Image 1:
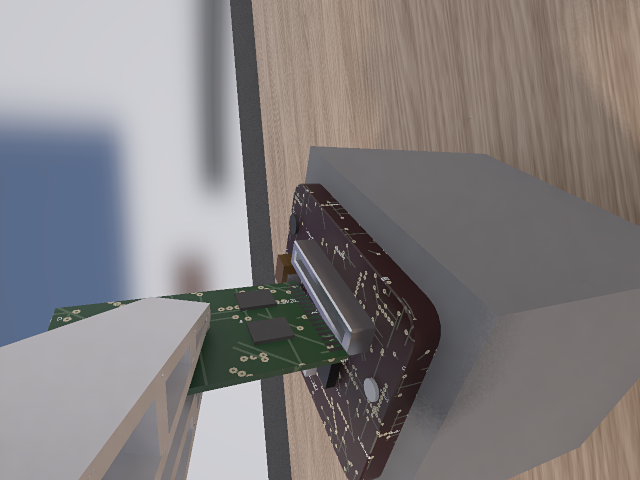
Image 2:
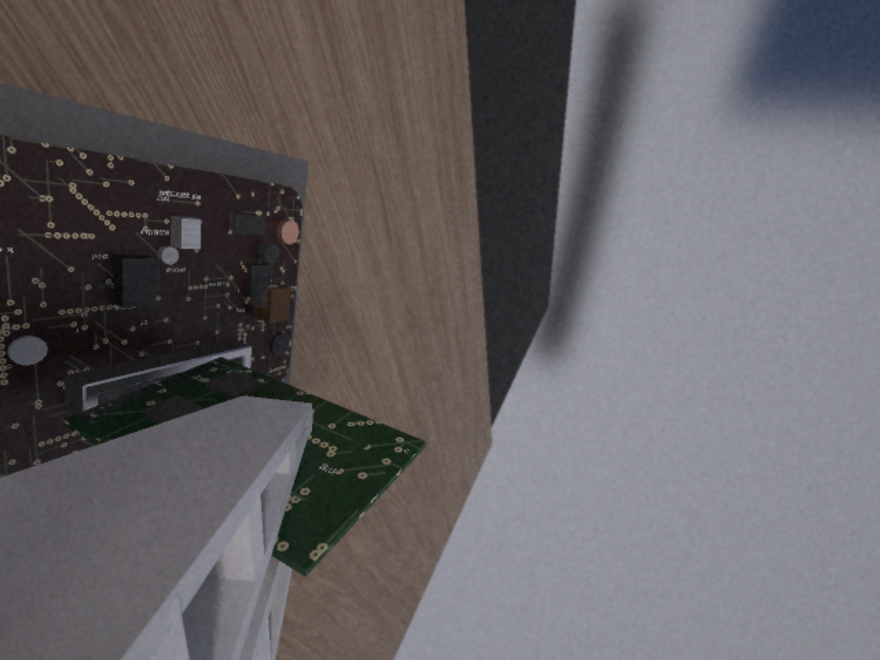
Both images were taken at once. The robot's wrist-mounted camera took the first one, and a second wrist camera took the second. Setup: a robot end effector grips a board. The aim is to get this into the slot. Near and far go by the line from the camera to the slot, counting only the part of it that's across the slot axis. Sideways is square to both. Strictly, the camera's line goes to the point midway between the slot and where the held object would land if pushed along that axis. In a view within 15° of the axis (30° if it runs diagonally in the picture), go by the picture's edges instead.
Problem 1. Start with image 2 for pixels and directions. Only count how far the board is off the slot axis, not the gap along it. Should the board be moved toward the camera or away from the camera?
away from the camera
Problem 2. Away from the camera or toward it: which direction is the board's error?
Toward the camera.
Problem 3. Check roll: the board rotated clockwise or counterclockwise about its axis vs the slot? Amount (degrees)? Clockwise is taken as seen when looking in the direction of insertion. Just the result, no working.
counterclockwise, 8°
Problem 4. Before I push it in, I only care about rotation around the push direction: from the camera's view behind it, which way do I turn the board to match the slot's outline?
Clockwise
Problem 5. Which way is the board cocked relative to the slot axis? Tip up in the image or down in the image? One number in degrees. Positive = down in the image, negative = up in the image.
0
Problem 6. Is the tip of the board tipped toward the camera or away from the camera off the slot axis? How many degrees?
0°
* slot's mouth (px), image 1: (315, 291)
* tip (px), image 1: (319, 315)
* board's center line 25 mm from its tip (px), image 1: (223, 330)
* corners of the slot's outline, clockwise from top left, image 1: (295, 252), (343, 332), (341, 341), (294, 260)
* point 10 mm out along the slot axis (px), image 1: (282, 295)
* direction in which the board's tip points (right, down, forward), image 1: [0.91, -0.06, 0.40]
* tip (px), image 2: (153, 386)
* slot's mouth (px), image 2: (182, 378)
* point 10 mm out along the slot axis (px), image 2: (210, 391)
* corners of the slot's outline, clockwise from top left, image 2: (99, 394), (244, 356), (243, 367), (100, 408)
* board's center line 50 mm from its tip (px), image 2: (326, 471)
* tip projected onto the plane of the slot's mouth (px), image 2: (148, 383)
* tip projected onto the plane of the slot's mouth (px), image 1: (326, 314)
